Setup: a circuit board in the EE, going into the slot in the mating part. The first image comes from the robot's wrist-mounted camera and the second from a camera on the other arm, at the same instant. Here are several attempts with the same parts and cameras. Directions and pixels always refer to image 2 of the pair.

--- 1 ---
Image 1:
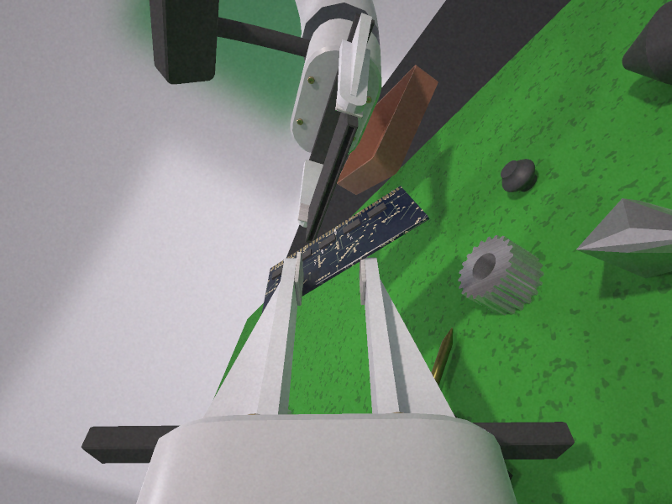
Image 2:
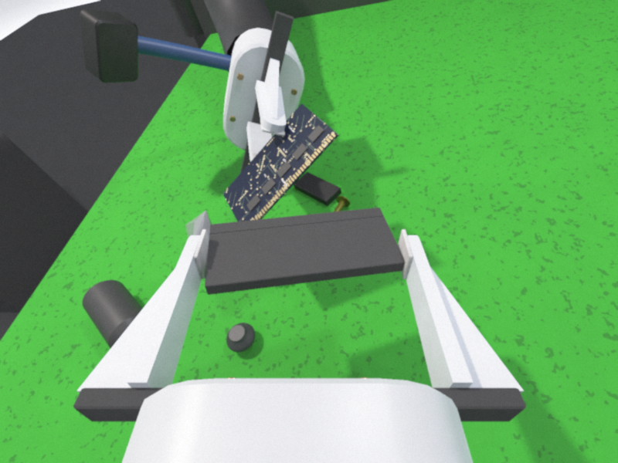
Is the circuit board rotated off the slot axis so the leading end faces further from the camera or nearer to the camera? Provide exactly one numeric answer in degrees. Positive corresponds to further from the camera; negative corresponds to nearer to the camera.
+2.7
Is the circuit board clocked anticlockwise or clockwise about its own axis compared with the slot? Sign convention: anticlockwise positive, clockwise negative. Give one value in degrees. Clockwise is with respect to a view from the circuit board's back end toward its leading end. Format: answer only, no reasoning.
-39.8
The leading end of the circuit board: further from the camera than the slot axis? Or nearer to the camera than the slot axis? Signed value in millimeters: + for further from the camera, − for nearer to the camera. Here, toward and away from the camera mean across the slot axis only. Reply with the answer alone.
+3.8
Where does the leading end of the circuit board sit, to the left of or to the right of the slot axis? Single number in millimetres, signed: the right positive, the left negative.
-0.7
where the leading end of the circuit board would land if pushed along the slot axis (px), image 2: [297, 225]

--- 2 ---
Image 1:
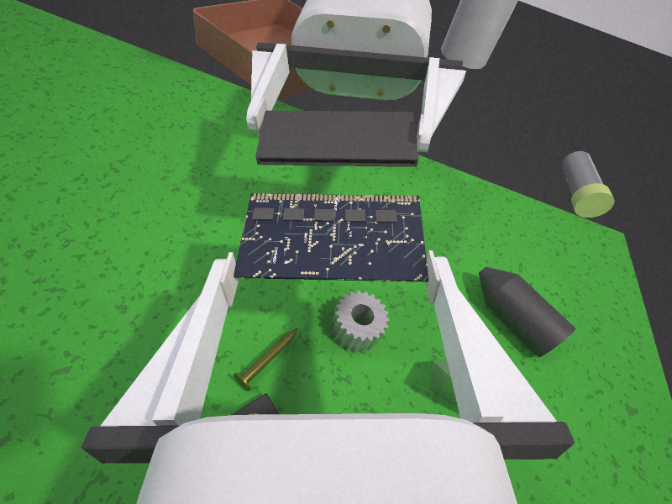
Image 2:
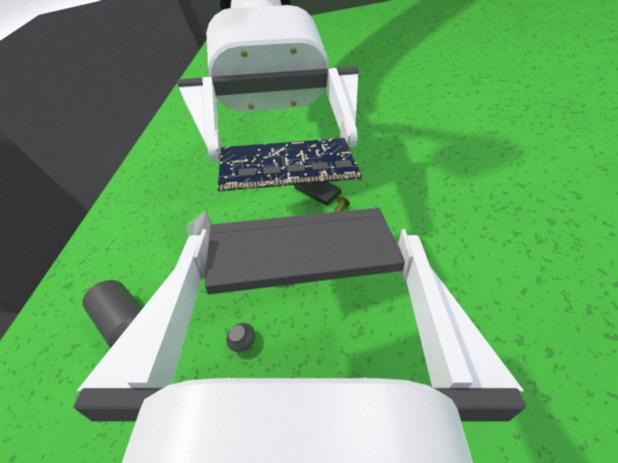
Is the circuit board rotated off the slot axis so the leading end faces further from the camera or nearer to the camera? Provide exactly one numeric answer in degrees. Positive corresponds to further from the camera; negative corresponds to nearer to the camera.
+0.4
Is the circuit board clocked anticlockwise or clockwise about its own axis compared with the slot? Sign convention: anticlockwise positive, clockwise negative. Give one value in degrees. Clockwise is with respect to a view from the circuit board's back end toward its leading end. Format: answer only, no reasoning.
0.0
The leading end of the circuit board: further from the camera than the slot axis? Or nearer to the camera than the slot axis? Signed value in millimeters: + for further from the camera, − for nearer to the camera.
-3.3
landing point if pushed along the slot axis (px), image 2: [297, 214]

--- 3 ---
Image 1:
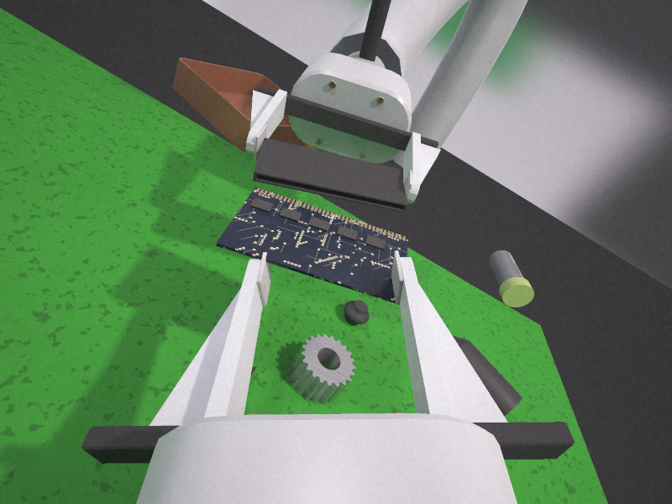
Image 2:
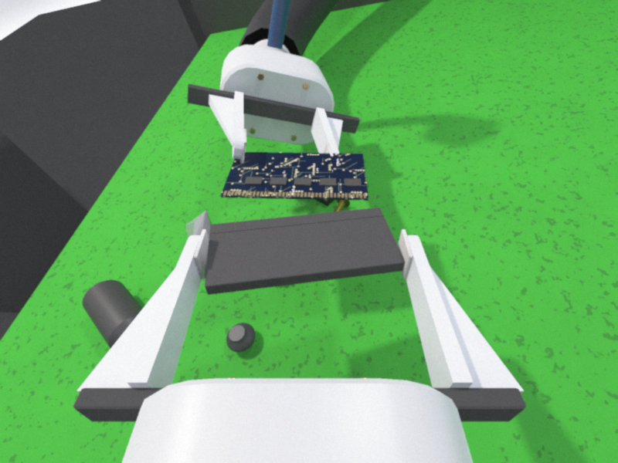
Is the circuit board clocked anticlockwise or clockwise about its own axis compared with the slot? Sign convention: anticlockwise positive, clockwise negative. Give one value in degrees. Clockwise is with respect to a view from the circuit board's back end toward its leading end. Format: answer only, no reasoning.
-0.4
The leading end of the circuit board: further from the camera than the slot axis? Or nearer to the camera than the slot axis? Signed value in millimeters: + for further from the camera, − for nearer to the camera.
0.0
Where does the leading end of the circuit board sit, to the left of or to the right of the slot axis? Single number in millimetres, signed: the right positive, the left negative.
+0.3
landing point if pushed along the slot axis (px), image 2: [298, 219]

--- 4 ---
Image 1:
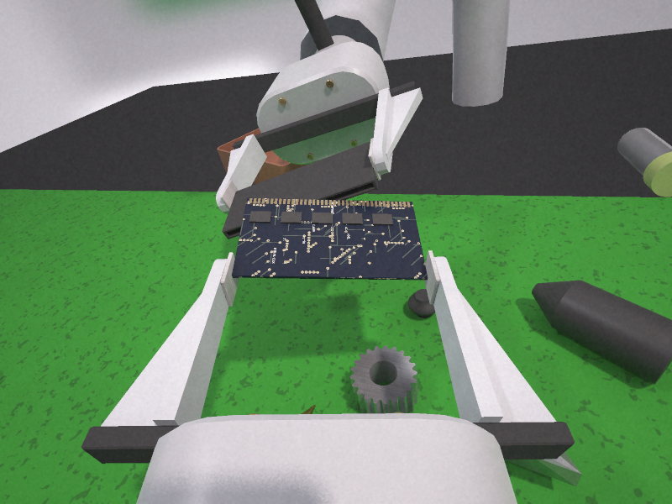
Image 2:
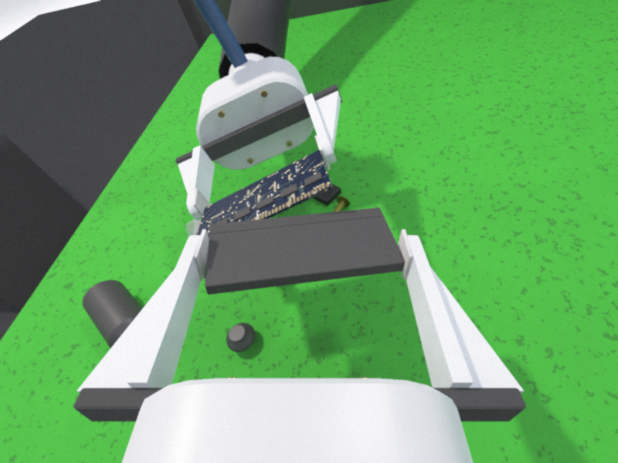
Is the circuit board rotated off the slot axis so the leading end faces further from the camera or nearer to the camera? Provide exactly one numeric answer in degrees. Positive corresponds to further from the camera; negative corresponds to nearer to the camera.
-8.0
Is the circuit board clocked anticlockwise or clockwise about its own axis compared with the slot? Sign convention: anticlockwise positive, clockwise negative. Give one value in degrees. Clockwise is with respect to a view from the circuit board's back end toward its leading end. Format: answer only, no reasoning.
-24.8
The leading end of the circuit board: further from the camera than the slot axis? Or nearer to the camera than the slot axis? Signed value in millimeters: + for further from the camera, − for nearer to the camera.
-0.8
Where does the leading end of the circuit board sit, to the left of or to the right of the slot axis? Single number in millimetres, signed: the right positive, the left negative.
-18.8
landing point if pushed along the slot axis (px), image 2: [259, 223]

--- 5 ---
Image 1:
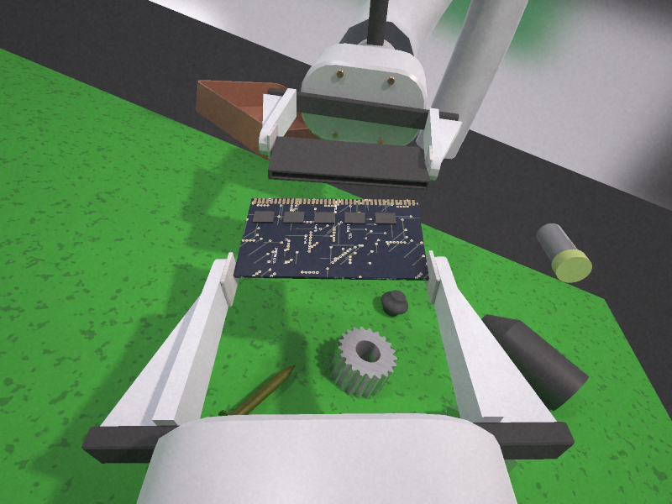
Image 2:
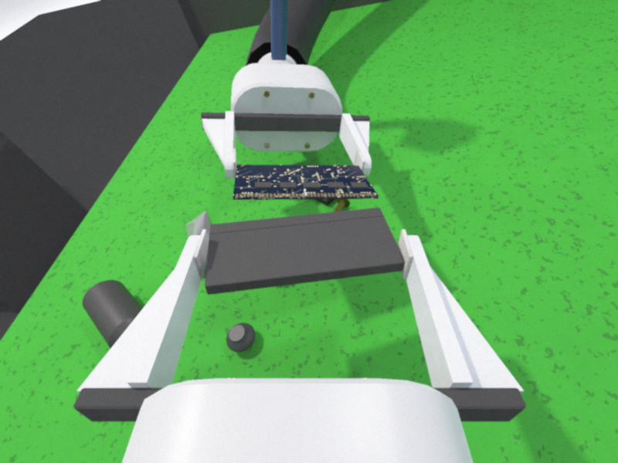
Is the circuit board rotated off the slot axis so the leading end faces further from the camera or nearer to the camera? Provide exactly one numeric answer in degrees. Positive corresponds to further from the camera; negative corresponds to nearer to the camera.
-9.9
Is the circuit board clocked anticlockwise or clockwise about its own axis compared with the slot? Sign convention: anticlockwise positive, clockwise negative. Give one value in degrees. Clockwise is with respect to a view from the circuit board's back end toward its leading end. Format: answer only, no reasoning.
+5.1
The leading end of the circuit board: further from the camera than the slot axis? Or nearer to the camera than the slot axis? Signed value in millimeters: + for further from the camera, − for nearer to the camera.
+1.9
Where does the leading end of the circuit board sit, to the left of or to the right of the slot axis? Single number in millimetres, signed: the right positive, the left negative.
+7.8
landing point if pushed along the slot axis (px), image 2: [313, 219]
